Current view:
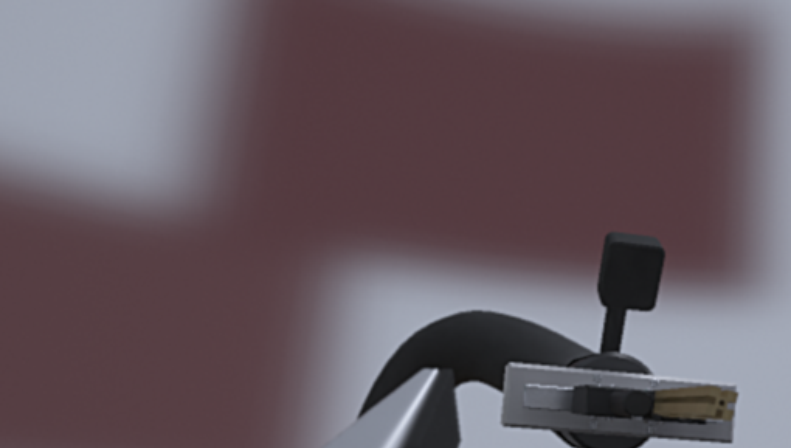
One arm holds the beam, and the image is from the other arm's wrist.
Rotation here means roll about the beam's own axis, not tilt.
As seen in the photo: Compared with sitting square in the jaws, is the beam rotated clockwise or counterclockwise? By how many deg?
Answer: clockwise, 11°
